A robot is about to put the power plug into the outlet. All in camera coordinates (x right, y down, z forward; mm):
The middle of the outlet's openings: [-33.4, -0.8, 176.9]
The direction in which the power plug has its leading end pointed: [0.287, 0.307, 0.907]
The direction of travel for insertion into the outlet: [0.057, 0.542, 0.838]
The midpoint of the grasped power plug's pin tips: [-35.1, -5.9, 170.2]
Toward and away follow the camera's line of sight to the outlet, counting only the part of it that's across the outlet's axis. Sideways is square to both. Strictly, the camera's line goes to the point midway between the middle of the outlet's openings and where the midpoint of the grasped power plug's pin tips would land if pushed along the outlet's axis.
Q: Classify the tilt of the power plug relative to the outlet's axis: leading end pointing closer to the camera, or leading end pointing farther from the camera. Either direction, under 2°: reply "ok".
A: farther
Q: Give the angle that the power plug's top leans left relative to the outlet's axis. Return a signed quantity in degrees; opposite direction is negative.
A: +17.9
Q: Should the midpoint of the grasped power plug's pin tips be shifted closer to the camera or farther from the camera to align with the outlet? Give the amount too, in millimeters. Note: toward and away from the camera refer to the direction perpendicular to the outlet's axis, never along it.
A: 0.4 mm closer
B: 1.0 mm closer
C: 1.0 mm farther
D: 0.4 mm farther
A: B
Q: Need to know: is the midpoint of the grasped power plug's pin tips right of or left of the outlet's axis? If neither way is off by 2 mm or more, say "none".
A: none
